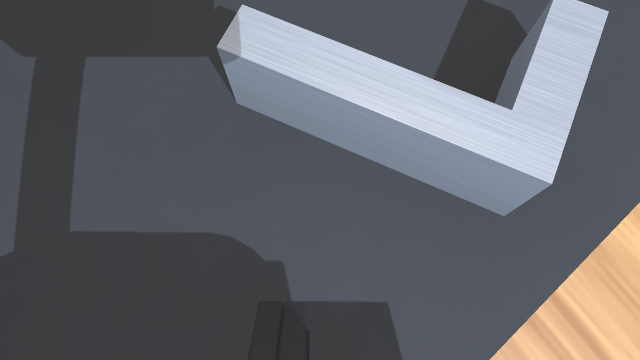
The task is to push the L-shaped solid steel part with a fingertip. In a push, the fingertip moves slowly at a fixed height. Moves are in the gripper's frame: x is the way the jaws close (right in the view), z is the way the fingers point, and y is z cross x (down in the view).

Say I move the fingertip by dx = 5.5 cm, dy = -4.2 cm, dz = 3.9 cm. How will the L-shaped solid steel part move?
It slides, and turns counterclockwise by about 20° (seen from above).

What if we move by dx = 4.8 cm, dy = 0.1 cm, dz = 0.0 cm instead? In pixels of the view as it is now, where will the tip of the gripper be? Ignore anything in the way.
[457, 328]

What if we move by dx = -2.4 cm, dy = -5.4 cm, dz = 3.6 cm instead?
[209, 95]

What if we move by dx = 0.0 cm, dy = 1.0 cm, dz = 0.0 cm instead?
[284, 349]

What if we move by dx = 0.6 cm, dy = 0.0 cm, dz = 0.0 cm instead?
[307, 323]

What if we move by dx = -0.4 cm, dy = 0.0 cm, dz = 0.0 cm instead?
[269, 323]
